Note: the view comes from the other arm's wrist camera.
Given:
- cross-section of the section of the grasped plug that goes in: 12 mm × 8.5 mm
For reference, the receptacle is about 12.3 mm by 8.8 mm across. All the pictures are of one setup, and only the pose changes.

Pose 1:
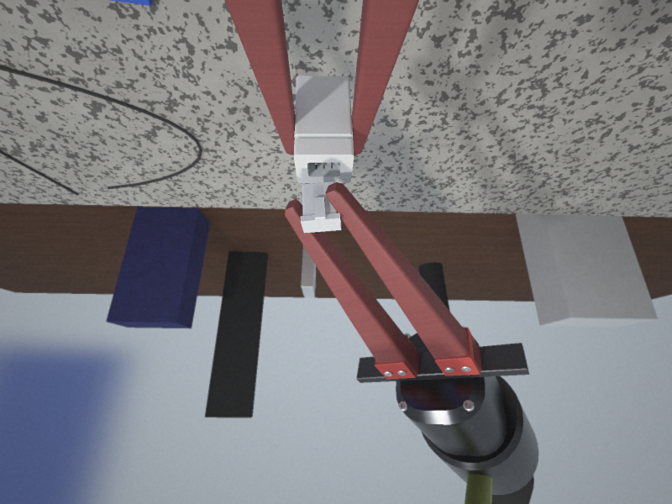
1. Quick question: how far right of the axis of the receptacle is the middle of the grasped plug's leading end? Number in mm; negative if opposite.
-2
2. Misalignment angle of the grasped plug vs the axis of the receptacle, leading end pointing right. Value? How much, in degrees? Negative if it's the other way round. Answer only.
-2.7
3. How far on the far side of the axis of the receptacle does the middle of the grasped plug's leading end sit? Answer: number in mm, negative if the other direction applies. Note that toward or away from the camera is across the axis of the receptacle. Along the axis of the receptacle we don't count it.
+1
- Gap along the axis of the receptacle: 8 mm

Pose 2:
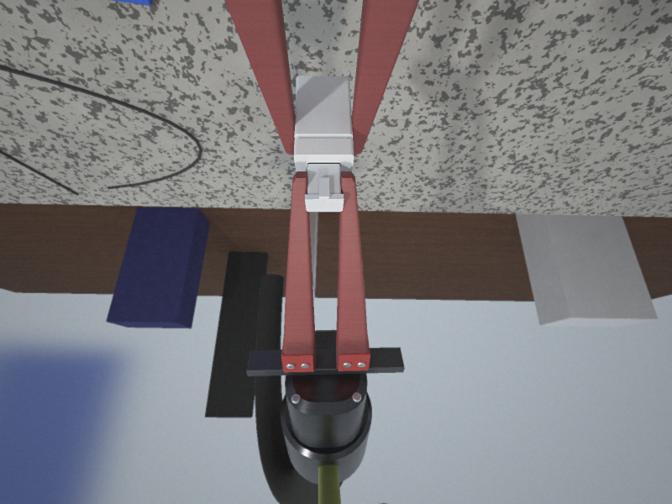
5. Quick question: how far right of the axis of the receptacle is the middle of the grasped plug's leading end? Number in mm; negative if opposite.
0
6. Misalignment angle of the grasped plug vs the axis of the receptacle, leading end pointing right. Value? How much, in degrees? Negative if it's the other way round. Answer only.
0.0
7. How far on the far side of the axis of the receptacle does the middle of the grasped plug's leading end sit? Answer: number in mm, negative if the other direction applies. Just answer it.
0
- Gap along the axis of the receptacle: 0 mm

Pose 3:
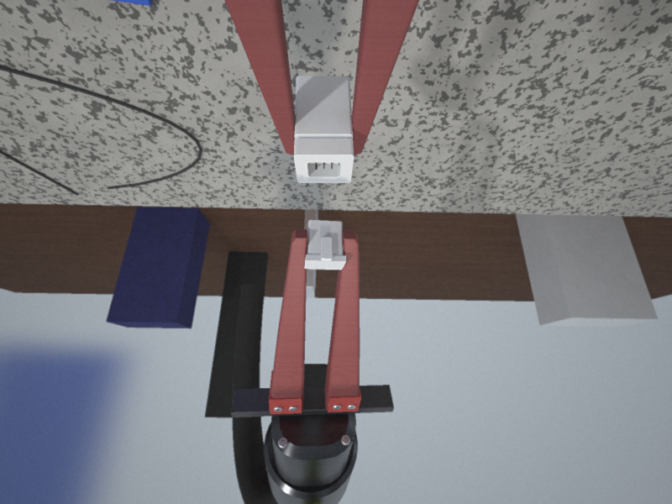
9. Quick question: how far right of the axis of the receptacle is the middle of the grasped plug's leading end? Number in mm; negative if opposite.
0
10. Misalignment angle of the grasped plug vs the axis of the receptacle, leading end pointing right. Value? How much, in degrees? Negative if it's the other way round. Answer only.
0.0
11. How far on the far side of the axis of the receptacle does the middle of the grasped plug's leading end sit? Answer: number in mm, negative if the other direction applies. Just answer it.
+3
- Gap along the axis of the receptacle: 22 mm
